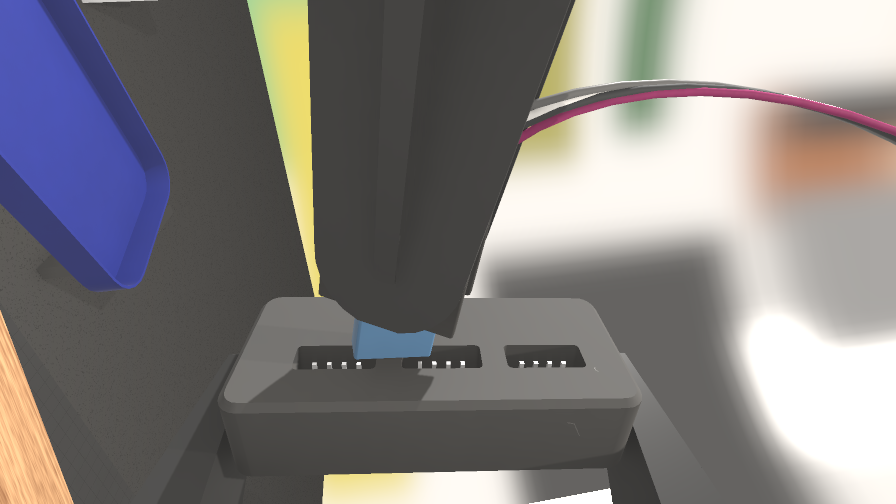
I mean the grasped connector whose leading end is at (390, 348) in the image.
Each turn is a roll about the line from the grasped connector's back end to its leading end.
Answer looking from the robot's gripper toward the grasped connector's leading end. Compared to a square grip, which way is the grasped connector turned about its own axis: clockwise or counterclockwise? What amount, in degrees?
Counterclockwise, 30°

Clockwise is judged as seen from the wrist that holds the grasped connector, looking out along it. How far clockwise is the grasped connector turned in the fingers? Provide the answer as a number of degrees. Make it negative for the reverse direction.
-30

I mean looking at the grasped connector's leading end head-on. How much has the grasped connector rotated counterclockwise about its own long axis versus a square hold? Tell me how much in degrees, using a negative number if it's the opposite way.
-30
